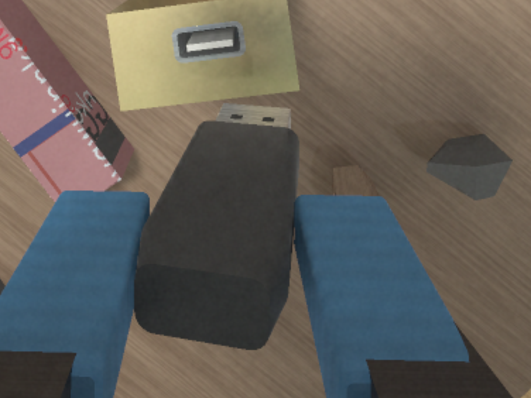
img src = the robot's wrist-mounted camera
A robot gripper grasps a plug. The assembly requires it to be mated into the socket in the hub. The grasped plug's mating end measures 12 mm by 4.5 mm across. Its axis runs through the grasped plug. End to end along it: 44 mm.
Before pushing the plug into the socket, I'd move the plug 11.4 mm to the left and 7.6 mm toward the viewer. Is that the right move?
Not yet. Swing the plug's tail end 6° to the right and 2° toward the viewer, pivoting on its tip. Turn it 9° anticlockwise, as seen from its tail end. Then make that move, and push it straight in.
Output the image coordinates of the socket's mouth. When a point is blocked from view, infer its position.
[208, 42]
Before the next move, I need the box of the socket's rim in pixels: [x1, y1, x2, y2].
[176, 25, 241, 58]
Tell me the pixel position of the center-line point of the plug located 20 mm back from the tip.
[239, 175]
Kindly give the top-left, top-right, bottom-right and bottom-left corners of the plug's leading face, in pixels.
[223, 102], [291, 108], [290, 133], [222, 127]
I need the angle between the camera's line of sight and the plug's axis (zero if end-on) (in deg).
24
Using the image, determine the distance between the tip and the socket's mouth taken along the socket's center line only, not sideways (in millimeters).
15.2
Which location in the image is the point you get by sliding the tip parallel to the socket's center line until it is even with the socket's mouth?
[257, 88]
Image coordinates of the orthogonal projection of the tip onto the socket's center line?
[200, 63]
